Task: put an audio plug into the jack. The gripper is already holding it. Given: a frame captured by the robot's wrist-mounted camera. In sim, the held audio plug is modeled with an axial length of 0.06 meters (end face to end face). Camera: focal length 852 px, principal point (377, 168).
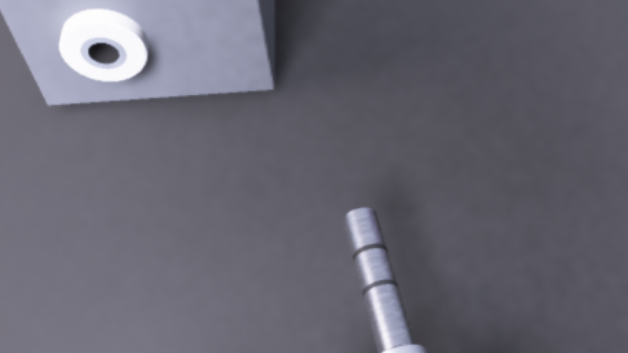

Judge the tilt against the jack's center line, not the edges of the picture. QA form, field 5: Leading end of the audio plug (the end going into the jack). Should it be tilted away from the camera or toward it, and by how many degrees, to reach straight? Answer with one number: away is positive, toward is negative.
-2°
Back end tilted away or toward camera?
toward
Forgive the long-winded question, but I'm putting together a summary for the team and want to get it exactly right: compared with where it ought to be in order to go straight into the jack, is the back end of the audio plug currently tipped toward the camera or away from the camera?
Toward
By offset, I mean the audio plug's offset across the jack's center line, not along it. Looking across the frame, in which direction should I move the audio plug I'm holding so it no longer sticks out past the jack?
To the left.
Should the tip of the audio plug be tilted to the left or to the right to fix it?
The tip should be tilted to the right.
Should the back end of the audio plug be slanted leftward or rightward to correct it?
It should be slanted leftward.
